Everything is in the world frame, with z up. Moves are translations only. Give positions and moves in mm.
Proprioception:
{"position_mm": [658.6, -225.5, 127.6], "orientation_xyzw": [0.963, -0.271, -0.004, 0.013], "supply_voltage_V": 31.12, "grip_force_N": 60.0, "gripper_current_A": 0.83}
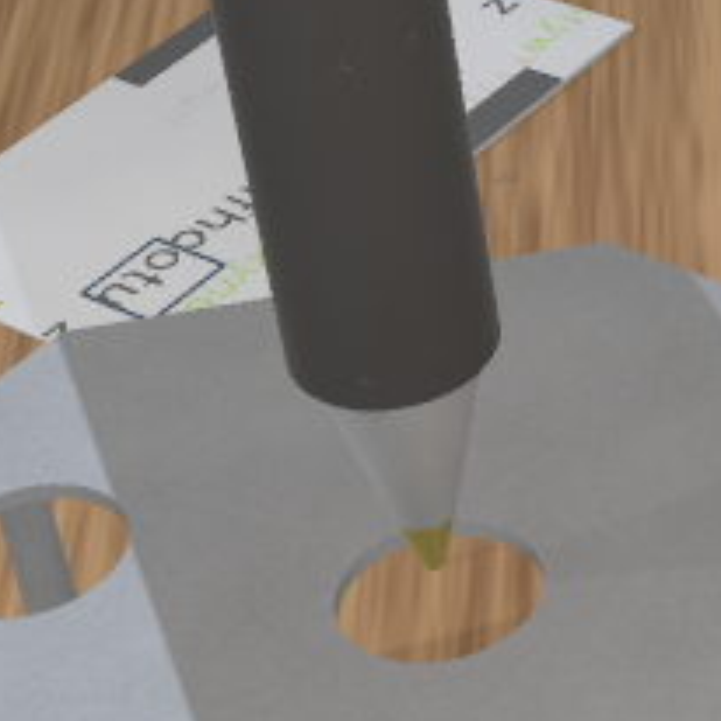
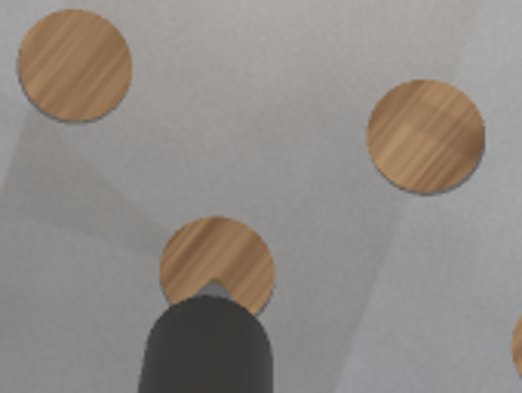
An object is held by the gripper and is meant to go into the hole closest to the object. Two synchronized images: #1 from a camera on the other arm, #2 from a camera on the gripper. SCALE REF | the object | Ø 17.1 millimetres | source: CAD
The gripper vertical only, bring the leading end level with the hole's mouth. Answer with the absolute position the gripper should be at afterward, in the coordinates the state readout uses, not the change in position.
[658.6, -225.5, 124.7]

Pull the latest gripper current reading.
0.83 A

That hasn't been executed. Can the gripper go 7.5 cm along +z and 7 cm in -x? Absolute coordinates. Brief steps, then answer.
Now at [658.6, -225.5, 127.6]
Move by [-70.0, 0.0, 75.0]
x: 658.6 - 70.0 = 588.6
y: -225.5 + 0.0 = -225.5
z: 127.6 + 75.0 = 202.6
=> [588.6, -225.5, 202.6]
